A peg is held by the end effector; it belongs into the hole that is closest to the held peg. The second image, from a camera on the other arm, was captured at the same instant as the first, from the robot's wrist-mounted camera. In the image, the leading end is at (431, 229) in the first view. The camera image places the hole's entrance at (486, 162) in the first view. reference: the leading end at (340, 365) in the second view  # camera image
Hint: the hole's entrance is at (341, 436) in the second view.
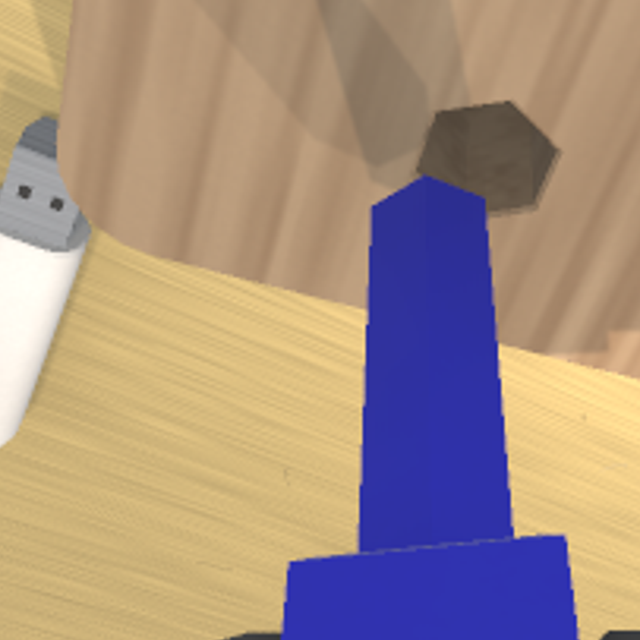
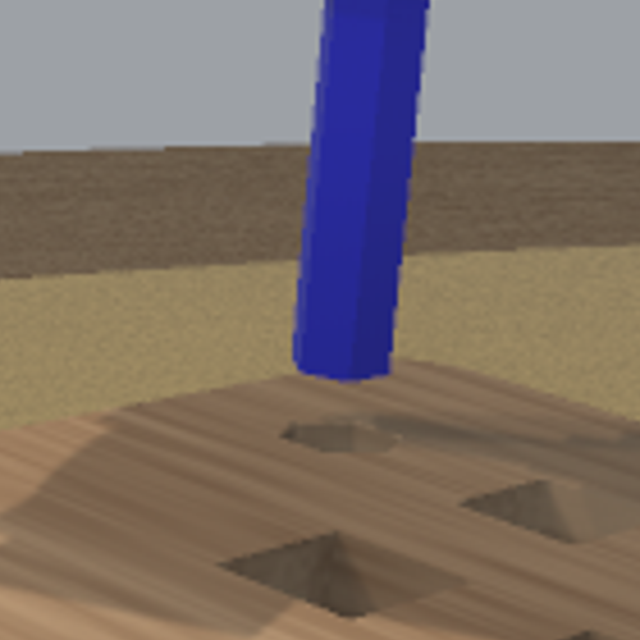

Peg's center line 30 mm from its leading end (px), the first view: (438, 511)
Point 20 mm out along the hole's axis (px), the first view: (482, 322)
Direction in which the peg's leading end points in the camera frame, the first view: [-0.12, -0.66, 0.74]
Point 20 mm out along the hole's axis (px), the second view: (360, 233)
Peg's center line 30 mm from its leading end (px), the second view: (369, 64)
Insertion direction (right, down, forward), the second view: [-0.11, 0.93, 0.36]
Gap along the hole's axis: 5.7 mm
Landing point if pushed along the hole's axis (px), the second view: (334, 421)
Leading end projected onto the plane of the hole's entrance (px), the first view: (434, 187)
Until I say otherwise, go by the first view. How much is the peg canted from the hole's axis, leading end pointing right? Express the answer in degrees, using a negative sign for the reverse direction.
-3
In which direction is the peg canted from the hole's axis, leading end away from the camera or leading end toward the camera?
Away
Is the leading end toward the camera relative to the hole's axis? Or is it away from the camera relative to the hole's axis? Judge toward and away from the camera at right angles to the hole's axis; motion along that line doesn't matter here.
Away
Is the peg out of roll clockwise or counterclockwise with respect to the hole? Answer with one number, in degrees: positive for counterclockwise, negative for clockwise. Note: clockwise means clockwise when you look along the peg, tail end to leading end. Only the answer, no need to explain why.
22
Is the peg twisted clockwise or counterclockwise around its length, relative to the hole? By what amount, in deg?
Counterclockwise, 22°
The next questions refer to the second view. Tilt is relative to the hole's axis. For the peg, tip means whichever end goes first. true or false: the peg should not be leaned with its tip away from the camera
true
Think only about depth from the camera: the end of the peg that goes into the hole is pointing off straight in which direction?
Away from the camera
